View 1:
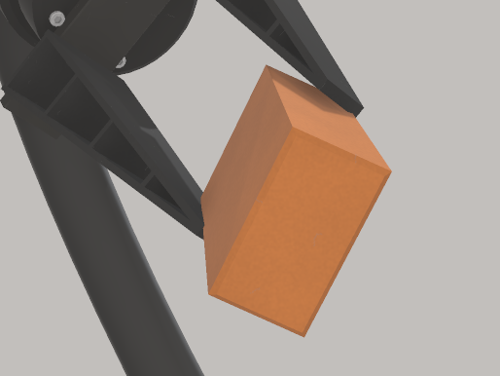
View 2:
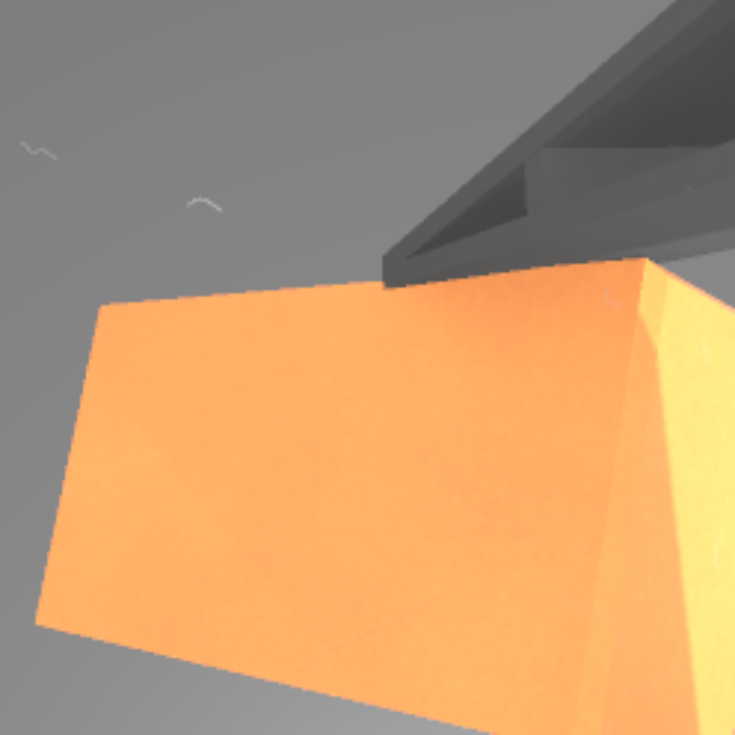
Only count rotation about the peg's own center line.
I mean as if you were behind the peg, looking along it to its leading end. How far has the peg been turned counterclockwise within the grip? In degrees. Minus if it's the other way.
-14
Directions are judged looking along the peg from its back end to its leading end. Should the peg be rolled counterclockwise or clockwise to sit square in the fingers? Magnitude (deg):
14° counterclockwise
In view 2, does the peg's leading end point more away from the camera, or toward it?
Away
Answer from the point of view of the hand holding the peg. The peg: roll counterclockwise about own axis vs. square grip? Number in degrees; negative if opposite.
-14
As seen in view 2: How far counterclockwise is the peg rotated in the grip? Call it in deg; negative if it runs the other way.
-14
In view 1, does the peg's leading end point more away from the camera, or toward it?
Toward
